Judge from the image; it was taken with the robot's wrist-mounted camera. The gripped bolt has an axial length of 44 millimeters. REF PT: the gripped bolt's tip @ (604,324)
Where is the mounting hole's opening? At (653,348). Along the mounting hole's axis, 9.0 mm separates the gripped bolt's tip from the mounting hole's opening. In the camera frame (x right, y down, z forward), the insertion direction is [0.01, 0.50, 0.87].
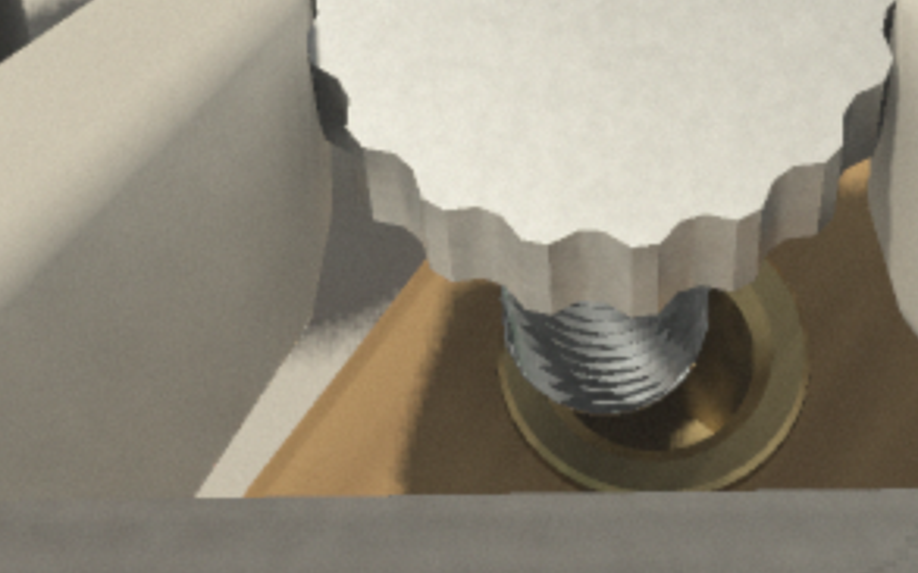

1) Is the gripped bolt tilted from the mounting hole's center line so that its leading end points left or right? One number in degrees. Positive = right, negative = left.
1

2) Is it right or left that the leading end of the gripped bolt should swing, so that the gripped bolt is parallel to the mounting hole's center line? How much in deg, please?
1 degree left

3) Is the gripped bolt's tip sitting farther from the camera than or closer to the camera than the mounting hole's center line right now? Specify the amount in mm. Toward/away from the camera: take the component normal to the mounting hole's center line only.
2.3 mm closer

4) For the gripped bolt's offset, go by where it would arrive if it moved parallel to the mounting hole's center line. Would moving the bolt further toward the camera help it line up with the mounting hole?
No
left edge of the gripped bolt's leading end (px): (506,320)
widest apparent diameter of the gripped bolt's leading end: 197 px
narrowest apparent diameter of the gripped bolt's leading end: 183 px
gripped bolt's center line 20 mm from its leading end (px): (603,181)
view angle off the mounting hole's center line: 22 degrees
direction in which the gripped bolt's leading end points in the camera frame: [0.02, 0.49, 0.87]
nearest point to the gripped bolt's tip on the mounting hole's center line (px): (656,289)
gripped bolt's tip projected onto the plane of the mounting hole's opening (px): (603,382)
